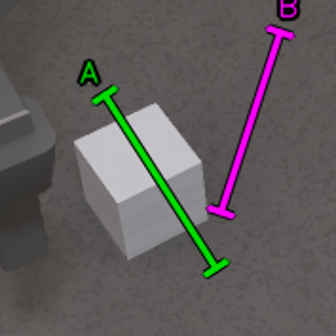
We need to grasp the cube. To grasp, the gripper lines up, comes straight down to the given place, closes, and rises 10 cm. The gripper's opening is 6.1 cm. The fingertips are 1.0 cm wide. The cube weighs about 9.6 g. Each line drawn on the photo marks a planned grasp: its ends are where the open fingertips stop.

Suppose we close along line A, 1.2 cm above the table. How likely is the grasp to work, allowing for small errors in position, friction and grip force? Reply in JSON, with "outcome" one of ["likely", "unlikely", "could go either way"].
{"outcome": "likely"}
